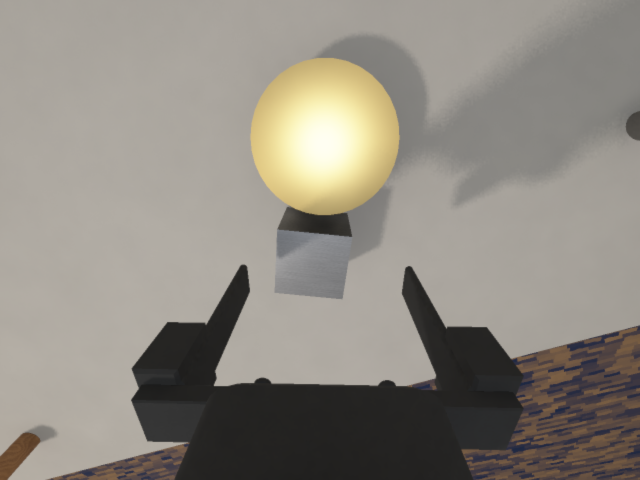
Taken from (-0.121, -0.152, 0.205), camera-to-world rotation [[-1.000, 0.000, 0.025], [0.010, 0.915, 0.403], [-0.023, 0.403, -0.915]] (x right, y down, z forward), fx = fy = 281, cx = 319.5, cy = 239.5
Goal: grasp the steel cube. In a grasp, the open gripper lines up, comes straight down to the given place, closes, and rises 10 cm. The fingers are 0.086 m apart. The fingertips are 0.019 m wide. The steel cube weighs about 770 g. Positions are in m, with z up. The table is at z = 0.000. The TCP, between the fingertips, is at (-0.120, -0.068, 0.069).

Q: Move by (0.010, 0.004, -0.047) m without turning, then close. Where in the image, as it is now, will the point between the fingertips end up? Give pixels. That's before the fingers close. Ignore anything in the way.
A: (311, 249)

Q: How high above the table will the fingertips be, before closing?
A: 0.023 m

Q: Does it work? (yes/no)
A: yes

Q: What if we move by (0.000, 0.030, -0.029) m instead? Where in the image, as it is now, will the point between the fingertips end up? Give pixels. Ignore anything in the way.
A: (325, 294)

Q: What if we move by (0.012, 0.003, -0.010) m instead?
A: (304, 275)

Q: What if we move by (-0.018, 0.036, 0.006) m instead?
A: (355, 337)

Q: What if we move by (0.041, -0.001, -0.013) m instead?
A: (258, 266)
